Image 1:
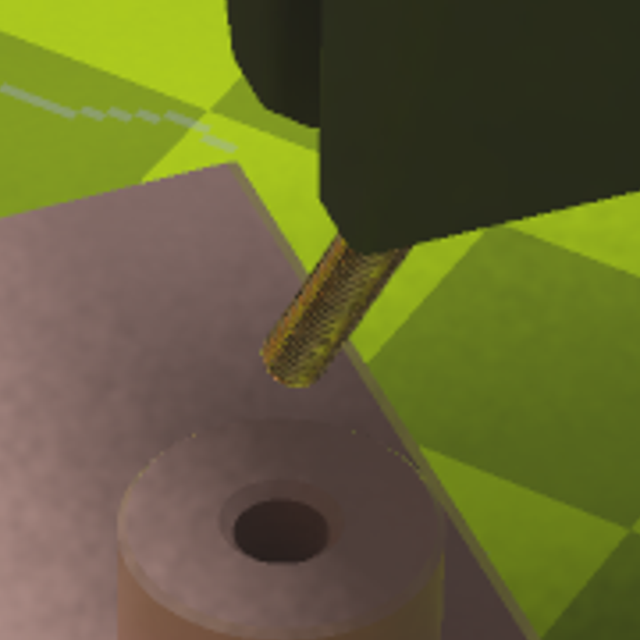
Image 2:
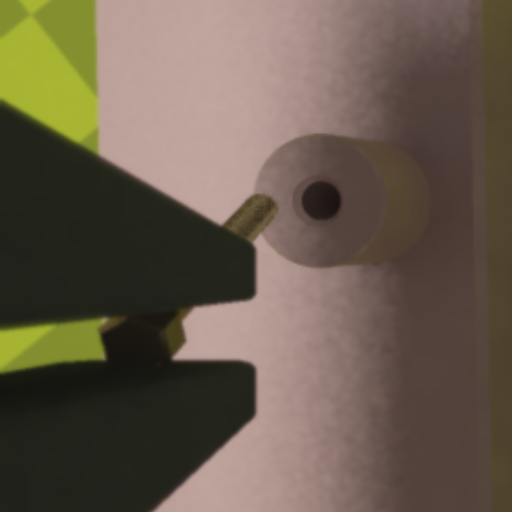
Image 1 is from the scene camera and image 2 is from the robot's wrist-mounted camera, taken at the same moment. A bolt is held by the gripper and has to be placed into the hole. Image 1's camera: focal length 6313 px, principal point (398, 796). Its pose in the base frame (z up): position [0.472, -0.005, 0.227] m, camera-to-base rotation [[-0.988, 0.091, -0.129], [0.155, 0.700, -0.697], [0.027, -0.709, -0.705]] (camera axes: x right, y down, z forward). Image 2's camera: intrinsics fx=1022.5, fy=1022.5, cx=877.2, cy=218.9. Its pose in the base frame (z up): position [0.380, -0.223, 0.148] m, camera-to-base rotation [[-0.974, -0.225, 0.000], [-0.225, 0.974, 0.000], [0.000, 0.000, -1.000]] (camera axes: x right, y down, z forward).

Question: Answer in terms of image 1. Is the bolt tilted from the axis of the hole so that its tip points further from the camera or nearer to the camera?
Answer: further

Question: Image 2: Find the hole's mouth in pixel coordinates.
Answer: (318, 200)

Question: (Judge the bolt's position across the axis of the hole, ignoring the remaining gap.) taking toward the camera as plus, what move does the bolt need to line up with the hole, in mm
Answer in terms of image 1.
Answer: -0.6 mm

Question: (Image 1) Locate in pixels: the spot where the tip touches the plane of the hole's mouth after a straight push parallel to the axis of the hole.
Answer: (289, 531)

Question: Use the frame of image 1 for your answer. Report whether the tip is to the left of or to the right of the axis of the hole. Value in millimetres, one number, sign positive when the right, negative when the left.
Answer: 0.4

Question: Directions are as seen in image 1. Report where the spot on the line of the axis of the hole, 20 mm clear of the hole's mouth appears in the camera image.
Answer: (288, 173)

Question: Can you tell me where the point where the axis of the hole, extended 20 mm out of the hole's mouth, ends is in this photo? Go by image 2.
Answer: (195, 196)

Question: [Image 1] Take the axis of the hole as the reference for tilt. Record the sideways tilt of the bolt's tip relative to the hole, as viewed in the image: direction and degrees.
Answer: Left, 18°

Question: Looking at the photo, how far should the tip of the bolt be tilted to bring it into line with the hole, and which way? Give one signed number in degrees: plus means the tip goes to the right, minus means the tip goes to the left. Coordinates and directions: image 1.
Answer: 18°

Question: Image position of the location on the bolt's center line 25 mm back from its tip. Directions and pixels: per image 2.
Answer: (139, 339)

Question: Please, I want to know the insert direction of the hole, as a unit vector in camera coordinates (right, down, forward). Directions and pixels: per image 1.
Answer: [-0.03, 0.71, 0.71]

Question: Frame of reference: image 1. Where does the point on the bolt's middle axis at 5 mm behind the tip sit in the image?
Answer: (329, 306)

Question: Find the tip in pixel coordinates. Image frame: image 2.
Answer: (262, 206)

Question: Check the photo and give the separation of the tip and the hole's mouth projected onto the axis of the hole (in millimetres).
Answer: 10.2 mm

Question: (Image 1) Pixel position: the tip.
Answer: (292, 358)

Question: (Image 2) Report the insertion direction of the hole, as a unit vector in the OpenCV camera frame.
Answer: [0.00, 0.00, 1.00]

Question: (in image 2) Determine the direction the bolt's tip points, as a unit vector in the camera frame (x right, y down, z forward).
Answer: [-0.15, -0.42, 0.89]

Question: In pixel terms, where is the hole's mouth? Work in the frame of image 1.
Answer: (281, 521)

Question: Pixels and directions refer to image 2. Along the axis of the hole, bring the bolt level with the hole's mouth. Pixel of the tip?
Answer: (318, 207)
